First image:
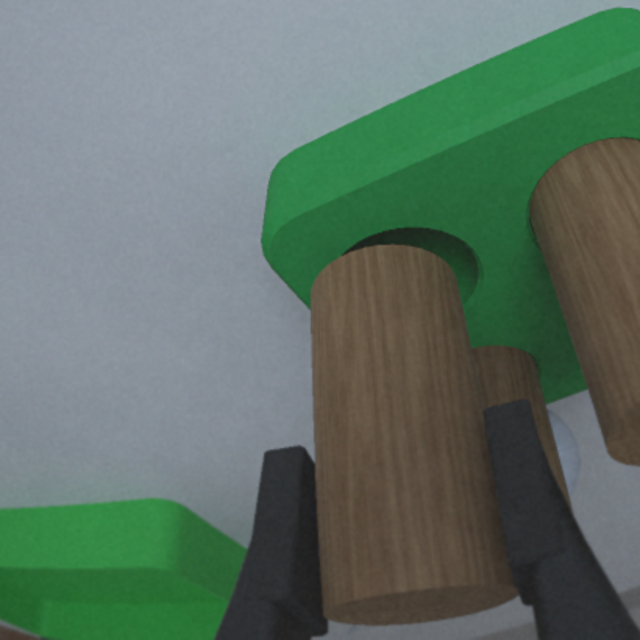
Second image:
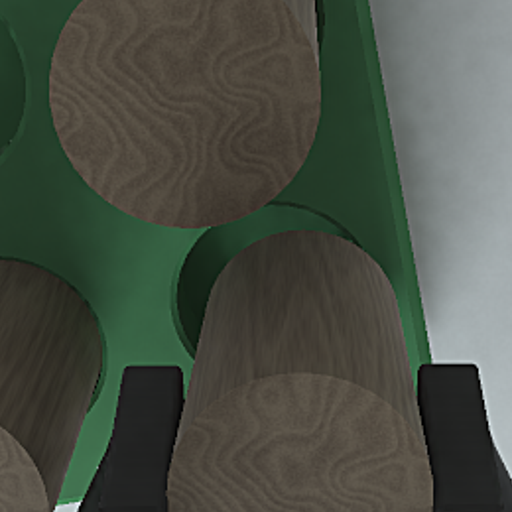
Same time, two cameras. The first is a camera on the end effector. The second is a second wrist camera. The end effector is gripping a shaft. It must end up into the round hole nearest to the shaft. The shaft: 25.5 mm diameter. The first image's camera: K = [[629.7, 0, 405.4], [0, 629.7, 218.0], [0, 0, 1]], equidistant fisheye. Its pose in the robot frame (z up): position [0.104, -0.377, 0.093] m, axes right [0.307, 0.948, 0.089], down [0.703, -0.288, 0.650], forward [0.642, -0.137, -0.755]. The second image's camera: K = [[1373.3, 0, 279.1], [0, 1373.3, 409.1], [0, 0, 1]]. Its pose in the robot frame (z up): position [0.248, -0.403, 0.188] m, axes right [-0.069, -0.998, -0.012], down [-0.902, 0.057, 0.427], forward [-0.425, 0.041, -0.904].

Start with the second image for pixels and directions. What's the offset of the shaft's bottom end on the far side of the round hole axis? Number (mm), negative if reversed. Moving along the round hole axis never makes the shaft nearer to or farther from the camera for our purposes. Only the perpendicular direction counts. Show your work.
The second image: tip at [302, 324], round hole at [274, 301]
The first image: tip at [384, 295], round hole at [406, 285]
Let g be the gap along the axis, d the offset away from the second image's camera, and s the offset to the right in the second image
s ≈ 3.8 mm
In the second image it looks 2.8 mm out along the axis: 0.36 g + 0.93 d - 0.03 s = 2.8
In the first image it looks 1.3 mm out along the axis: 0.73 g - 0.67 d + 0.1 s = 1.3
Solving: g = 3.1 mm, d = 2.0 mm
Final answer: 2.0
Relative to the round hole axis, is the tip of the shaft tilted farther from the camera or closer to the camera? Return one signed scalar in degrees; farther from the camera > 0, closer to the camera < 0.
4
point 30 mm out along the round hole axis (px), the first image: [425, 432]
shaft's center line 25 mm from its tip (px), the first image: [399, 424]
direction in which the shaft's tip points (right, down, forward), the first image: [-0.11, -0.69, 0.71]
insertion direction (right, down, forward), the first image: [-0.09, -0.65, 0.75]
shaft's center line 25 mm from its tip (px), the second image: [301, 392]
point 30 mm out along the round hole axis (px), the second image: [269, 396]
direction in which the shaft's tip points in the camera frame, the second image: [0.02, -0.37, 0.93]
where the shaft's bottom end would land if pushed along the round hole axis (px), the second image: [302, 316]
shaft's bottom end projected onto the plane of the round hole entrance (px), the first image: [383, 282]
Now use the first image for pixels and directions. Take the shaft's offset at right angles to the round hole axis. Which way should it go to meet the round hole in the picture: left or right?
Right
